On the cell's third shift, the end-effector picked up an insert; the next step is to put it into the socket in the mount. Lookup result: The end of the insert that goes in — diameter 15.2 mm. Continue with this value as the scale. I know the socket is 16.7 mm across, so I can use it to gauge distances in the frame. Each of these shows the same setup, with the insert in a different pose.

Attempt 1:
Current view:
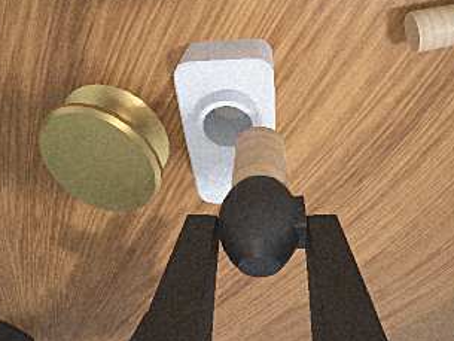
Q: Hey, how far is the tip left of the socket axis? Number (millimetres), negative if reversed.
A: -10.8
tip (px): (260, 145)
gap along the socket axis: 8.7 mm

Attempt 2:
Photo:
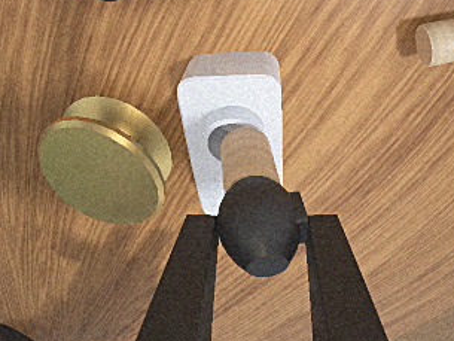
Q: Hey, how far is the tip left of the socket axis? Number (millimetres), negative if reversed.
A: -3.6
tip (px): (244, 146)
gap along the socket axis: 2.7 mm

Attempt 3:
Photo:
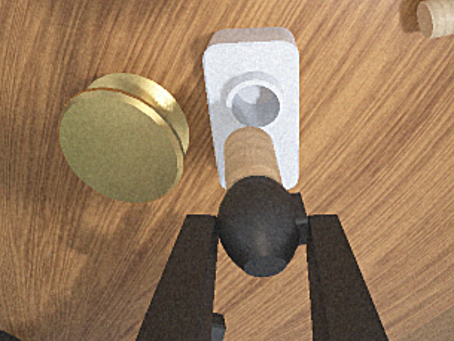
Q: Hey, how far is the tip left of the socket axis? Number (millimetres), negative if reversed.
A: 1.7
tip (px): (248, 145)
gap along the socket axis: 15.5 mm

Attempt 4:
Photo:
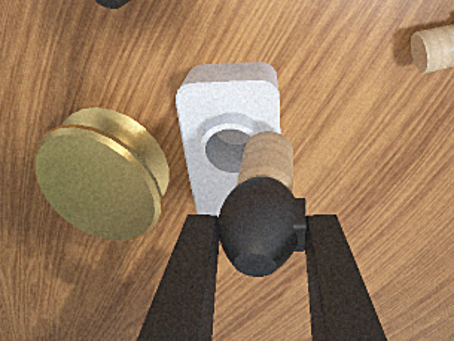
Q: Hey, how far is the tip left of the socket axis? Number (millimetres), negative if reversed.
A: -11.7
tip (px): (268, 150)
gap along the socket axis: 0.9 mm

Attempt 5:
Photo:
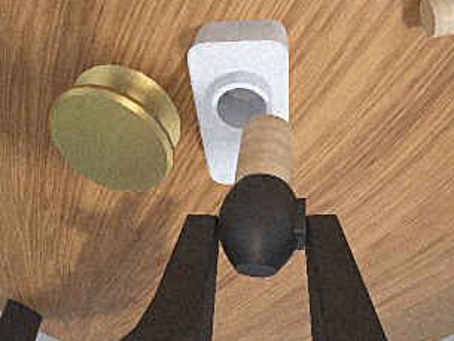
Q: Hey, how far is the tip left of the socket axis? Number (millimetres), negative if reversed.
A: -8.7
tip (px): (267, 131)
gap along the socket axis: 11.8 mm

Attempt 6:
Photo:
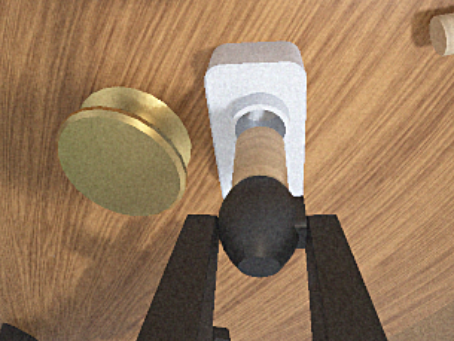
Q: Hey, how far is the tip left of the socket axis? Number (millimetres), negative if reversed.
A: 0.0
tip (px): (260, 145)
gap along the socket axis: 7.6 mm

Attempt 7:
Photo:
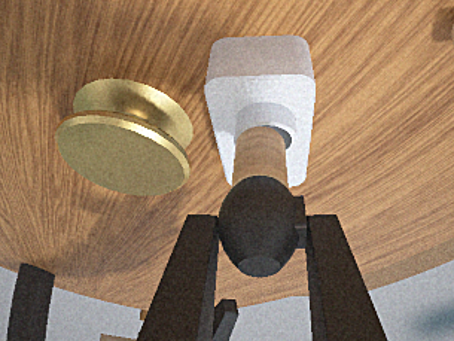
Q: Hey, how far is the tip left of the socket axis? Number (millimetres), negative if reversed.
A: 1.7
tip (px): (260, 145)
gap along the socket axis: 2.2 mm

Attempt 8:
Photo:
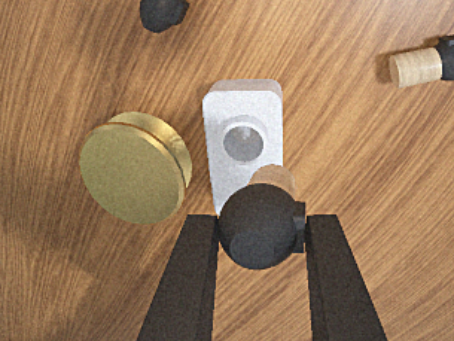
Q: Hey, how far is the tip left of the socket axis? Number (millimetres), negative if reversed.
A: -13.1
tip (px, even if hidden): (273, 185)
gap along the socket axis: 31.2 mm
